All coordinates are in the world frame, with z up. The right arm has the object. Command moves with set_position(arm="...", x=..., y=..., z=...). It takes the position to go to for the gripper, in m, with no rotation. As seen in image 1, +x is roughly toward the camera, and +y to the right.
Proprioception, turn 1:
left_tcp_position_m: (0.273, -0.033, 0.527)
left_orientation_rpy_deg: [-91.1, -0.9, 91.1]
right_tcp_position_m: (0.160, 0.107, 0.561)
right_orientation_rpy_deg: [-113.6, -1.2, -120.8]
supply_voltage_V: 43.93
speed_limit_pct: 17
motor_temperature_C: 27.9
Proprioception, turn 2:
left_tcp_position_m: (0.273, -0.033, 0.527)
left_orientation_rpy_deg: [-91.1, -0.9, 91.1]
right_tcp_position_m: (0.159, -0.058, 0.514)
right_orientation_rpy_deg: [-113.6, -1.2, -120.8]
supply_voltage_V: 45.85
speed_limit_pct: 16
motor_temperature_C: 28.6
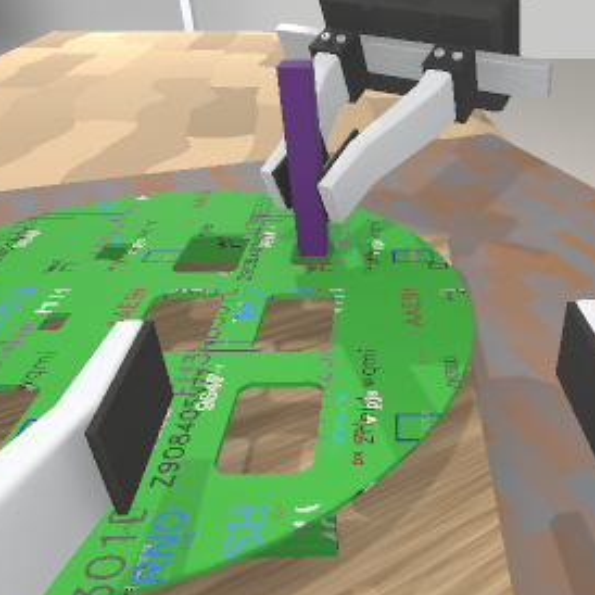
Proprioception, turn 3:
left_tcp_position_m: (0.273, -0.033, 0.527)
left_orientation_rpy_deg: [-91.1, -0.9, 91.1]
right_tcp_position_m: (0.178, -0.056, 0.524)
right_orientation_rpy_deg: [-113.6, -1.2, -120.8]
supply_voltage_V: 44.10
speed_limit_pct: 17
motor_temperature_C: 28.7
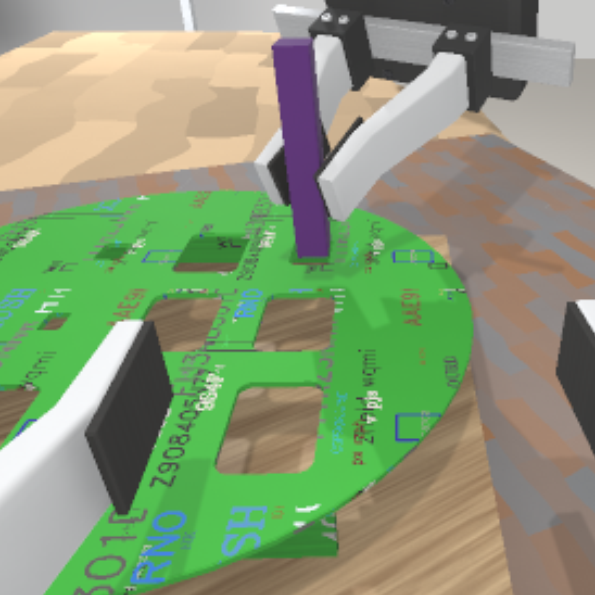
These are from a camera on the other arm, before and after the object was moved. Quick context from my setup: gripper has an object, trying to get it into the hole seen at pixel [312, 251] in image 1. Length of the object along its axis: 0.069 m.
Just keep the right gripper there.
set_position(arm="right", x=0.178, y=-0.056, z=0.524)
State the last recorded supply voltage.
44.10 V
